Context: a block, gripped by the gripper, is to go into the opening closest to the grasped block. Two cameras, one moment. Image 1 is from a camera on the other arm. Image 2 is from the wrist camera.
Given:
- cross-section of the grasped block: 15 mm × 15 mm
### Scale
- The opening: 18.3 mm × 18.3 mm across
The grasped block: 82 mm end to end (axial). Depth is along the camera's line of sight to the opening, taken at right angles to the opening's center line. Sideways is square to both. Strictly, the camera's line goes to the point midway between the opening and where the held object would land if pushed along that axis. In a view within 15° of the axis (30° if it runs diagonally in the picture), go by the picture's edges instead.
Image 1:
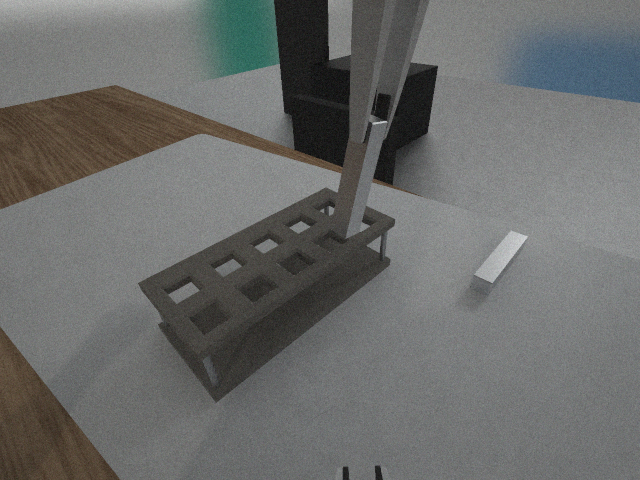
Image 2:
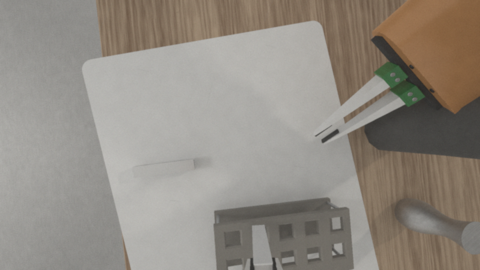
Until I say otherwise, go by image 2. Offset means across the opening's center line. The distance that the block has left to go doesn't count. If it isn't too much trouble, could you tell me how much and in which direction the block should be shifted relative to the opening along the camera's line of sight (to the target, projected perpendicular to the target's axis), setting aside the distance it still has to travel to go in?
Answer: 12.0 mm away from the camera
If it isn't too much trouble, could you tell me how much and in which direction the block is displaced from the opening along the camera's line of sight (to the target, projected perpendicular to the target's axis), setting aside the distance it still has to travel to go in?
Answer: 12.0 mm toward the camera
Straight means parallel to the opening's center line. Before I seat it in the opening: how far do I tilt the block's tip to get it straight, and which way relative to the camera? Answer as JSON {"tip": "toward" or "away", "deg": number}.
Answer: {"tip": "toward", "deg": 8.6}
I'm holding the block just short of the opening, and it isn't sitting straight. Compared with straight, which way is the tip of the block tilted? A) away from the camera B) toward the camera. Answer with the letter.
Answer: A
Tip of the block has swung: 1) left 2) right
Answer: 2
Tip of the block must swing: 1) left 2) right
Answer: 1
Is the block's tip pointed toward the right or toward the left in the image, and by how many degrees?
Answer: Toward the right, 6.7°
